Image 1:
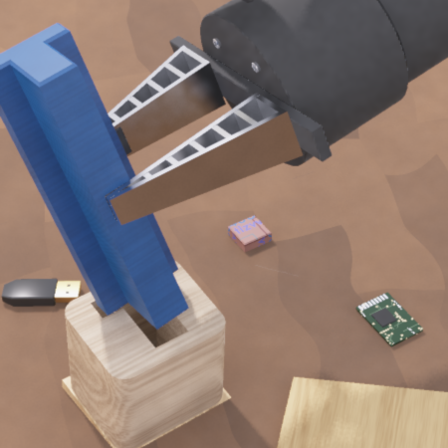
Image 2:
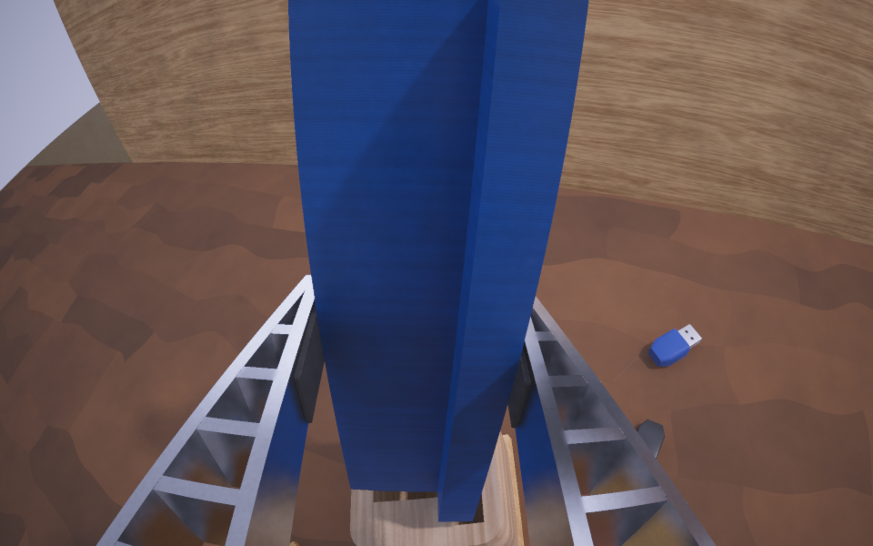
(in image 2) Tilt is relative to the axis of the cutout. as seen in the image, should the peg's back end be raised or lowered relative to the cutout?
it should be lowered.
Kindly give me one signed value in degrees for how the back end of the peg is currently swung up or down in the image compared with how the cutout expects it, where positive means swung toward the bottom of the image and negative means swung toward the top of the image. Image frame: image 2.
-12°
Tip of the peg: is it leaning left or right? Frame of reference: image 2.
Left.
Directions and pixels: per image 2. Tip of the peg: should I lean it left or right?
Right.
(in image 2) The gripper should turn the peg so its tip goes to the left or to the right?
So the tip goes to the right.
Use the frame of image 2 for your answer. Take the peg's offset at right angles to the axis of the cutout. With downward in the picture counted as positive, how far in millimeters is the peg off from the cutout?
+1.0 mm
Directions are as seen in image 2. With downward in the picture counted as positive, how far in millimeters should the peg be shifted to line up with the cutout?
-1.0 mm
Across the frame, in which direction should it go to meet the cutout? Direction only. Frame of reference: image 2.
right
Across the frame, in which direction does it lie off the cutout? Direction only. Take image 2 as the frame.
left
